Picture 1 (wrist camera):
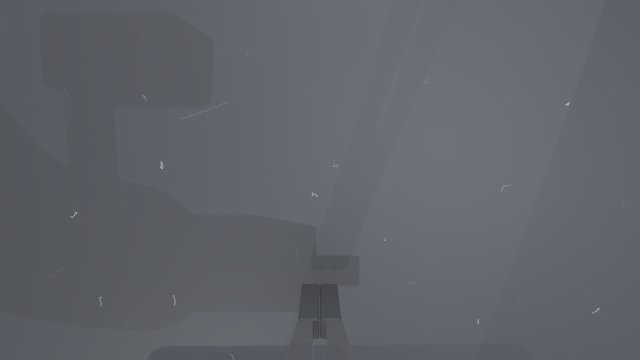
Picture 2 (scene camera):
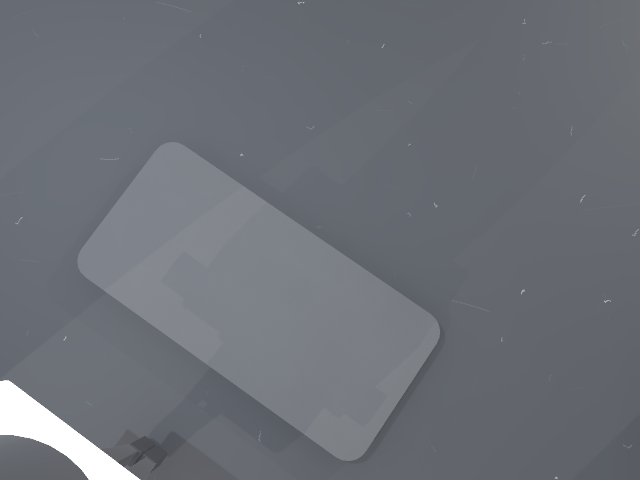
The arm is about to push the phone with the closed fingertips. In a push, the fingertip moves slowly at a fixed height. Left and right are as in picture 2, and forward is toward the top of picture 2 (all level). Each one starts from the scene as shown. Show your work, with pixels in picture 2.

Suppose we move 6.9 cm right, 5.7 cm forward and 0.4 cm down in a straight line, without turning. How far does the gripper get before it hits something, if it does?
Path of the gripper's tip: (151, 450) to (309, 320)
Height above the table: 0.5 cm to 0.0 cm
After 4.3 cm, a finger hits the phone at (221, 373).
Answer: About 4.3 cm

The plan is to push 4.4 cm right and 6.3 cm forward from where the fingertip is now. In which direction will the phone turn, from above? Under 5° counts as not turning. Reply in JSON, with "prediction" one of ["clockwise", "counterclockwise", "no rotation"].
Center of mass: (258, 296)
Path: (151, 450) to (254, 306)
Looking along the push, its line passes 0.1 cm right of the center of mass.
That leaves almost no lever to turn it.
Answer: {"prediction": "no rotation"}

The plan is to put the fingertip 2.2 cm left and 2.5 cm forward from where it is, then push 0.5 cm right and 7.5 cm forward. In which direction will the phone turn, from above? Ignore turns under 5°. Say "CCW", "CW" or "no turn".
Center of mass: (258, 296)
Path: (104, 392) to (124, 226)
Looking along the push, its line passes 6.5 cm left of the center of mass.
Pushing on the left turns it clockwise.
Answer: CW

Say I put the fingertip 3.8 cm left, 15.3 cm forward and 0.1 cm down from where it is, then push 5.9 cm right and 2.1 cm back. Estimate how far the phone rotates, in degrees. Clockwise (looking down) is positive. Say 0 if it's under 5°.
Center of mass: (258, 296)
Path: (84, 118) to (206, 161)
Looking along the push, its line passes 5.1 cm left of the center of mass.
Pushing on the left turns it clockwise.
Answer: 10

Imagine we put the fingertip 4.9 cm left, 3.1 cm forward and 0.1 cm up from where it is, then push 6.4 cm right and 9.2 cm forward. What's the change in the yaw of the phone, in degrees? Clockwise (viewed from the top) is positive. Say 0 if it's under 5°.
Center of mass: (258, 296)
Path: (44, 379) to (193, 178)
Looking along the push, its line passes 5.7 cm left of the center of mass.
Pushing on the left turns it clockwise.
Answer: 36
